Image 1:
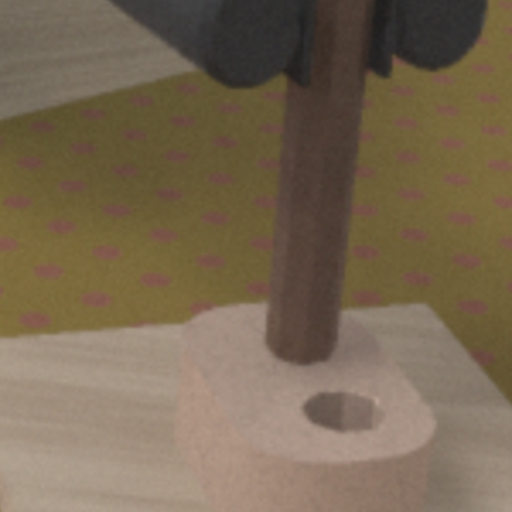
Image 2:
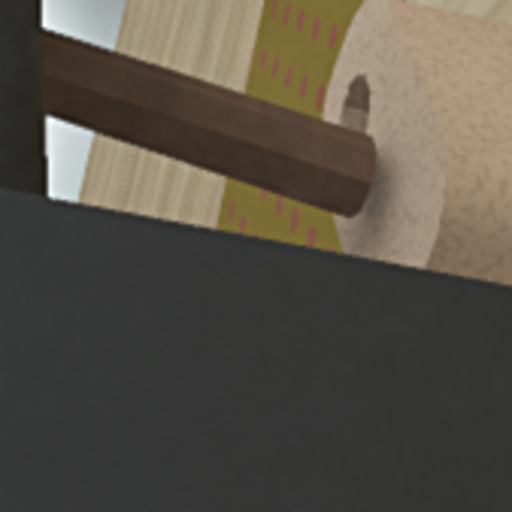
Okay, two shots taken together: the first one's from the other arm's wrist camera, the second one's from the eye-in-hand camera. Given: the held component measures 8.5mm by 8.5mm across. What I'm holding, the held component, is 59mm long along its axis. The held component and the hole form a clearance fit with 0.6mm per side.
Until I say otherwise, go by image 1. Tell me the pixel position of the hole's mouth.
(343, 410)

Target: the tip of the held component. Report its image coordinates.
(300, 344)

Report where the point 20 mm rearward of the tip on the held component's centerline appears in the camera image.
(313, 210)

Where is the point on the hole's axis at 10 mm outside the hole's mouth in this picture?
(351, 338)

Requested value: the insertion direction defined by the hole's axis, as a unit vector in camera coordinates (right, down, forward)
[-0.07, 0.88, 0.47]

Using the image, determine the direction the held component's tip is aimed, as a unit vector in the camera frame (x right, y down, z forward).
[-0.06, 0.81, 0.58]

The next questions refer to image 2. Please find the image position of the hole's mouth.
(353, 116)

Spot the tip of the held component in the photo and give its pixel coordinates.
(361, 177)

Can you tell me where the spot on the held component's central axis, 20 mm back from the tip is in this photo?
(183, 117)

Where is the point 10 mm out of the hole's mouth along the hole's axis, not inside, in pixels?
(271, 98)

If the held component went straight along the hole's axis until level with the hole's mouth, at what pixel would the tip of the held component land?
(380, 181)

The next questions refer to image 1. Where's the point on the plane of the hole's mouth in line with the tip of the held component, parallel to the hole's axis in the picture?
(299, 359)

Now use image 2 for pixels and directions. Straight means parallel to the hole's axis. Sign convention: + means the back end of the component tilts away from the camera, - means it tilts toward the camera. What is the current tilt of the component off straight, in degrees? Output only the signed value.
+4

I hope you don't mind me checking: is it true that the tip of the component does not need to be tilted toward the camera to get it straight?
Yes

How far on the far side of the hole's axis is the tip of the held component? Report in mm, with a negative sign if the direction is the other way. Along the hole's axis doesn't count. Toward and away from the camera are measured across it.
-12

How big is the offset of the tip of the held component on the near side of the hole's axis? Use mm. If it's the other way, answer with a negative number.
+12

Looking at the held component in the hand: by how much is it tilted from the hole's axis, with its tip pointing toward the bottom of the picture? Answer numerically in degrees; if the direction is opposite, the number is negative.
+6

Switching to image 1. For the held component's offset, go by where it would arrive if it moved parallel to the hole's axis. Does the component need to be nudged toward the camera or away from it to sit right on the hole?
Toward it

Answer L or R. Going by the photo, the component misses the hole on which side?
L

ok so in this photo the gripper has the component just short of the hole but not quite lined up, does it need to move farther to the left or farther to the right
farther to the right
